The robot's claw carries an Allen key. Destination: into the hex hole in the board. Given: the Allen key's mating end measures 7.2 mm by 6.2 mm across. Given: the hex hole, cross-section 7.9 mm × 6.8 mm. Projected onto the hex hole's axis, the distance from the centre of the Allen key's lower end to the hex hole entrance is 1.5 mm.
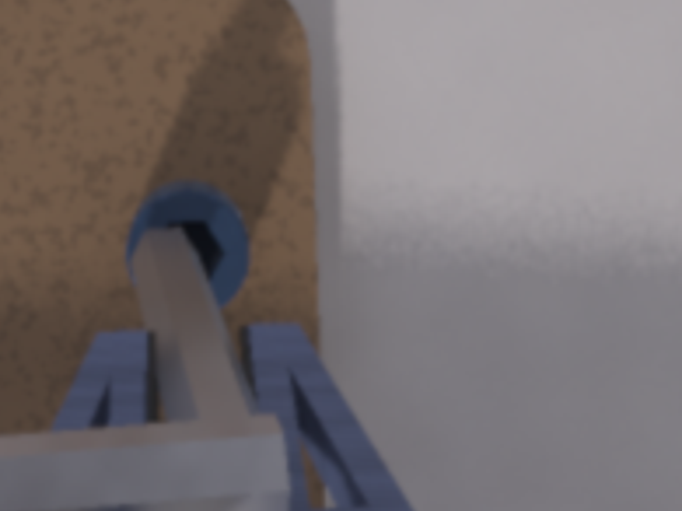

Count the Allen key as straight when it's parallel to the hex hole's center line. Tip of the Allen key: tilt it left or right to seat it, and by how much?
Right by 5.5°
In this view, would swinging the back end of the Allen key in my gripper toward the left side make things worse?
No
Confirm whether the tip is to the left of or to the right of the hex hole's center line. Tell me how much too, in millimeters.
Left, 3 mm
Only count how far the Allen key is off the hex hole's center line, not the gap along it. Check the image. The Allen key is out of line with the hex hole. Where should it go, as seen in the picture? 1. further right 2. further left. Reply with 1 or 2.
1
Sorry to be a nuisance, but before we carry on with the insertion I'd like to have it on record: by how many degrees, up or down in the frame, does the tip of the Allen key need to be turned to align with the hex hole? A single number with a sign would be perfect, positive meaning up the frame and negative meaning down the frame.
-6.5°
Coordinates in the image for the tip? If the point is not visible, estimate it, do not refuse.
(163, 257)
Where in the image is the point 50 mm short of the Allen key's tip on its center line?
(223, 449)
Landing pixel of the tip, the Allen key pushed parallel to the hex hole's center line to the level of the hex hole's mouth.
(163, 255)
